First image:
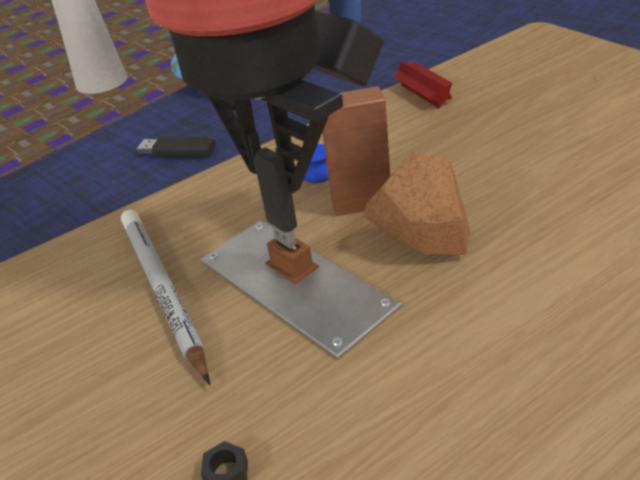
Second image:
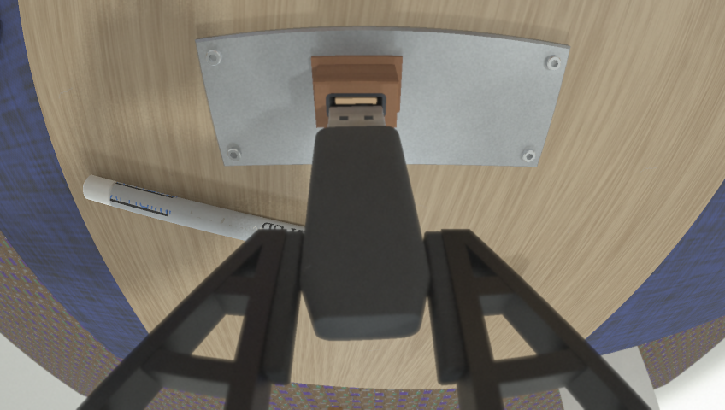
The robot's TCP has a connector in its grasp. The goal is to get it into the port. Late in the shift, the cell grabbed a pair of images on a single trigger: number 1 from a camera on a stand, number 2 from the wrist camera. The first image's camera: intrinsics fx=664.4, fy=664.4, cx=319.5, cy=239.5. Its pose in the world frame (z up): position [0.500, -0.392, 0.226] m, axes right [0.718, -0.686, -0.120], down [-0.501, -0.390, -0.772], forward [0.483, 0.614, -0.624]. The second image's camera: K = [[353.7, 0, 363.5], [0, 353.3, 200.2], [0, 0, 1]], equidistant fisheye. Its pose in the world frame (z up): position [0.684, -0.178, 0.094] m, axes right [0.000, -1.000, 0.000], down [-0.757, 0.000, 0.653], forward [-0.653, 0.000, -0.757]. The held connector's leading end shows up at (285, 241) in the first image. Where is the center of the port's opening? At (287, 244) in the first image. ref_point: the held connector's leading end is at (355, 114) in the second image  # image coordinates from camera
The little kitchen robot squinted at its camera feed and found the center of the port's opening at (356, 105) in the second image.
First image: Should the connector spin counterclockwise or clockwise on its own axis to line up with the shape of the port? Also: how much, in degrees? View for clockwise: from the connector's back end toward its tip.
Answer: 0 deg
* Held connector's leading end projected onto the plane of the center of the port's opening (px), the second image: (356, 109)
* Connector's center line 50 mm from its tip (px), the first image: (269, 159)
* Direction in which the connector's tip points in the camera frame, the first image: [0.11, 0.74, 0.66]
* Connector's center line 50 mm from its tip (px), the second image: (366, 311)
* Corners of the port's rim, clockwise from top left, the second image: (329, 96), (382, 96), (382, 115), (330, 115)
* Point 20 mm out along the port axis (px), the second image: (354, 151)
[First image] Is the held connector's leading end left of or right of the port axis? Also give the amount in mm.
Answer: Left, 0.8 mm
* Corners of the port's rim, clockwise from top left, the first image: (276, 241), (283, 237), (299, 246), (292, 251)
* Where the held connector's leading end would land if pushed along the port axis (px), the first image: (286, 245)
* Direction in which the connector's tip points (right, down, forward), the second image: [-0.04, -0.67, 0.74]
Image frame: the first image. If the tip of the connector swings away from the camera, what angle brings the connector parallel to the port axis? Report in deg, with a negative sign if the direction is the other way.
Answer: -3
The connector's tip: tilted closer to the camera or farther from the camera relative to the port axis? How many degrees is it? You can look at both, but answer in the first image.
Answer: Farther, 3 deg
